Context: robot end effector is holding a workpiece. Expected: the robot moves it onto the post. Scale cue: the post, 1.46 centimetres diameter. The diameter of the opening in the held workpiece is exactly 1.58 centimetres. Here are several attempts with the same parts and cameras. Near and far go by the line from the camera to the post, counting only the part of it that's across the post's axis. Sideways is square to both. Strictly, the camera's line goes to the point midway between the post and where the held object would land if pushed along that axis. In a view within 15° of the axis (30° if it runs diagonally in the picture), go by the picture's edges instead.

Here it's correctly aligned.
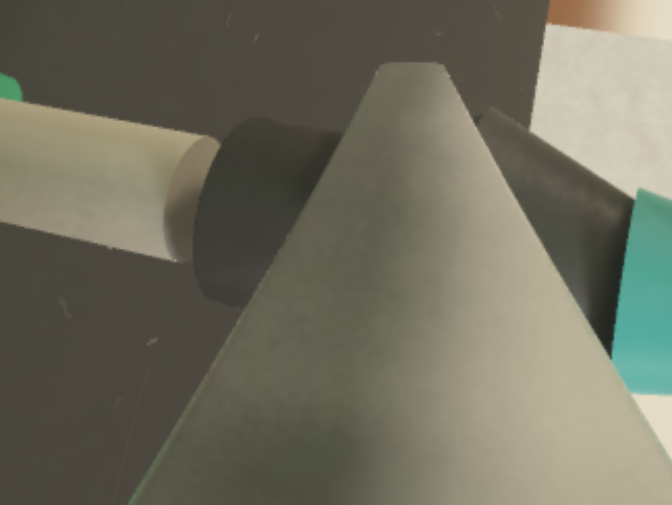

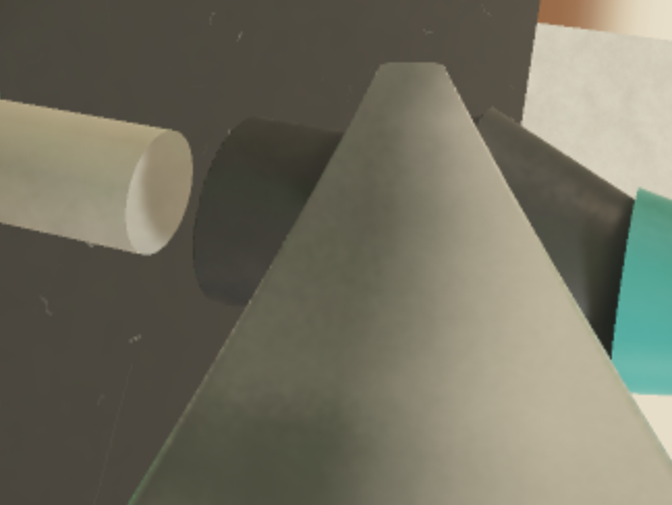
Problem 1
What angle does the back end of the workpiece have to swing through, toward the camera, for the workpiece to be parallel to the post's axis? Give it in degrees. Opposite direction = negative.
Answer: 0
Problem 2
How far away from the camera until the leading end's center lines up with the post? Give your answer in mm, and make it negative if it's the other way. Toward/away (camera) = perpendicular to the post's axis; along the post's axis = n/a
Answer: 0

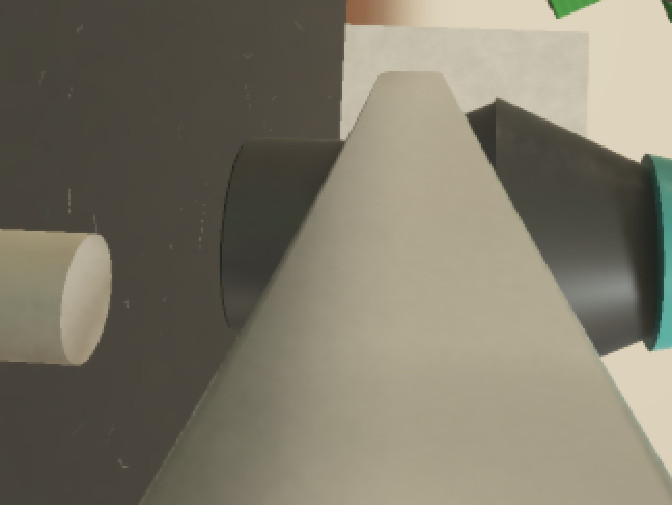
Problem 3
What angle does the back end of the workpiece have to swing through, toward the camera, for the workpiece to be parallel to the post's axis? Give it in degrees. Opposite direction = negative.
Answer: 0
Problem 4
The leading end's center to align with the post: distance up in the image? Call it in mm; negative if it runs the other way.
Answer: -8
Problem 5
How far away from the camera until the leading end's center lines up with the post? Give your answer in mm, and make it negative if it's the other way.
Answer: 6

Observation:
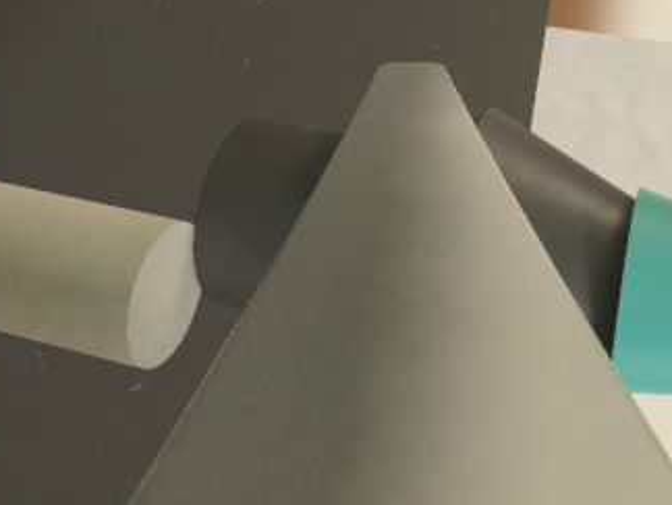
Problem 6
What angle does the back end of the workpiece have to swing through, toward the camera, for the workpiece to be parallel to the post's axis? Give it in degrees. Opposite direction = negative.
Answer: 0
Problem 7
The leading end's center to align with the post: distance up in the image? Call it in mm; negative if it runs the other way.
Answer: -10
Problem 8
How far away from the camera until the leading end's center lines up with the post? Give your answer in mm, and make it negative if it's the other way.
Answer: -11

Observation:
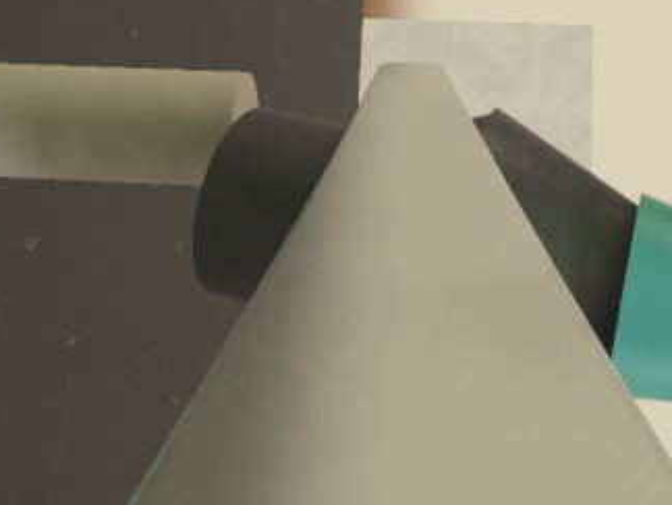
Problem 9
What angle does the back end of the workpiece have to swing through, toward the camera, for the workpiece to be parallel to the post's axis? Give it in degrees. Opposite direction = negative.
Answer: -10
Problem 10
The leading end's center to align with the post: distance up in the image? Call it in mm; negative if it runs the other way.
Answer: 8
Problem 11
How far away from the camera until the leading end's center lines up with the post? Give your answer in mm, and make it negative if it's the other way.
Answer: 12

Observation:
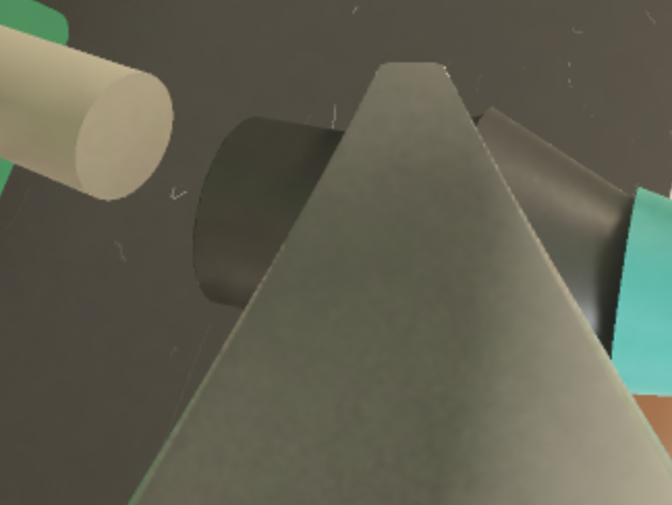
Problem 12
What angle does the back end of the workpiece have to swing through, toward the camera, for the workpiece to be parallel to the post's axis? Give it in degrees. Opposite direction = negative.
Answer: 9
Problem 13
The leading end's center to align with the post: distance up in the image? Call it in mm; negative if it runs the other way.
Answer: 3
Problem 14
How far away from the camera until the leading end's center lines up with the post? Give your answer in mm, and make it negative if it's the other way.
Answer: -11

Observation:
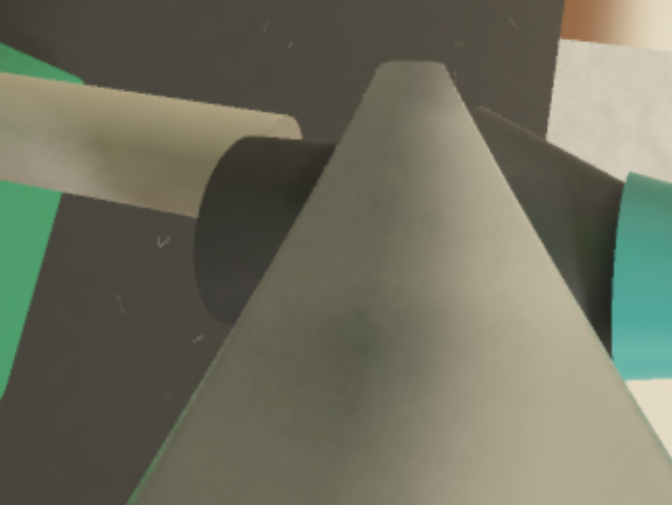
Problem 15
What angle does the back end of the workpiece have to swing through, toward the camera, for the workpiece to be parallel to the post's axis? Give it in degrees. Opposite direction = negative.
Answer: -3
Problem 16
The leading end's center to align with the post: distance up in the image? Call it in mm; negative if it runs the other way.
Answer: 7
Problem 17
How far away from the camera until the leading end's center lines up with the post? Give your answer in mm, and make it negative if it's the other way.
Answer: 10

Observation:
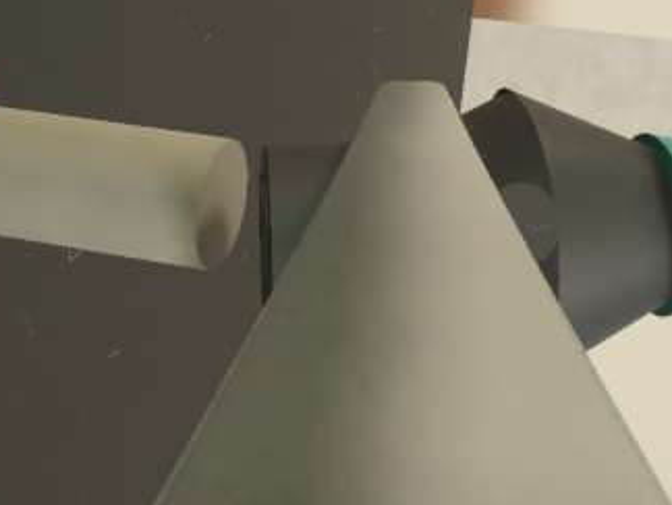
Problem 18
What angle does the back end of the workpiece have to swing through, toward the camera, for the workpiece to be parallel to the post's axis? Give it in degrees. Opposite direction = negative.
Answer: 21
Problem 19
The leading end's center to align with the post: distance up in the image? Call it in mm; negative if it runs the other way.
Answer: 4
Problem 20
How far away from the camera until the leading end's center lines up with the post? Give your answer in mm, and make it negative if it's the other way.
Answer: 5
